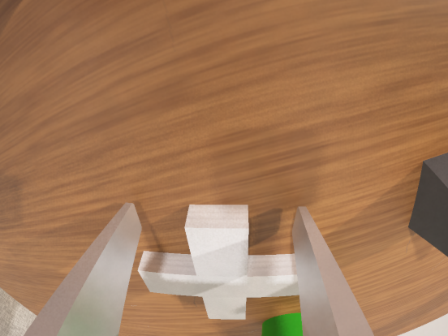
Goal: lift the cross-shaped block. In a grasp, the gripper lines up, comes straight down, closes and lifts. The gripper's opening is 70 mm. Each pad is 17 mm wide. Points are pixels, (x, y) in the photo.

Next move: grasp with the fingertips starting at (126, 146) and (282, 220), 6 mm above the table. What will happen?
A finger catches its edge, and pushes it aside.
